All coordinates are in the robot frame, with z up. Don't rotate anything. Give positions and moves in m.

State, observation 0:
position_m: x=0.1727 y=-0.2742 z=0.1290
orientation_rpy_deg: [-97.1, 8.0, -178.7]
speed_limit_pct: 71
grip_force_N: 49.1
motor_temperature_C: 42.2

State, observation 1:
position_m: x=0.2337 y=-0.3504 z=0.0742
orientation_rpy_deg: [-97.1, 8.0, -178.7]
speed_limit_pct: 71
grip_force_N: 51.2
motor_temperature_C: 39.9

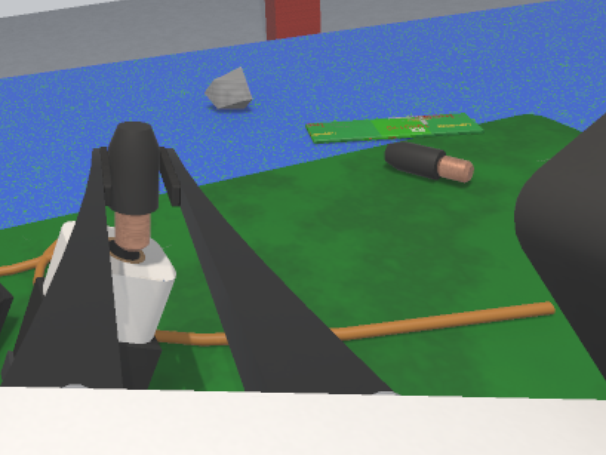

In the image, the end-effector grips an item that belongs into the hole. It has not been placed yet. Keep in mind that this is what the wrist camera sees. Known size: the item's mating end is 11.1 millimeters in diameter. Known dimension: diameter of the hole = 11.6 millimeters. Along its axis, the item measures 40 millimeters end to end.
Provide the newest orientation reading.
[-97.1, 8.0, -178.7]

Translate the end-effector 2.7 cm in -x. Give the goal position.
x=0.2067 y=-0.3504 z=0.0742
